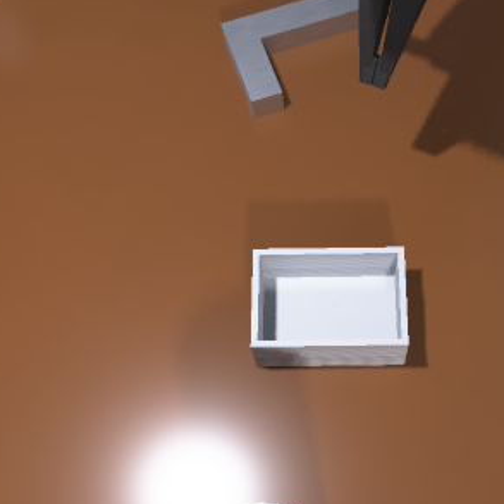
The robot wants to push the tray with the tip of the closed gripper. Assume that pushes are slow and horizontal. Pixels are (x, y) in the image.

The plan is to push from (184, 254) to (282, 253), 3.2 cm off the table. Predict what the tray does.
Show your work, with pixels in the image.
In the image, it goes mostly right.
The center of mass is at (329, 310). Projected to the push's height, it's at (329, 298).
The push's line passes above the center of mass.
Pushing right, above the center of mass, turns it clockwise.
Answer: It slides, and turns clockwise by about 15° (seen from above).
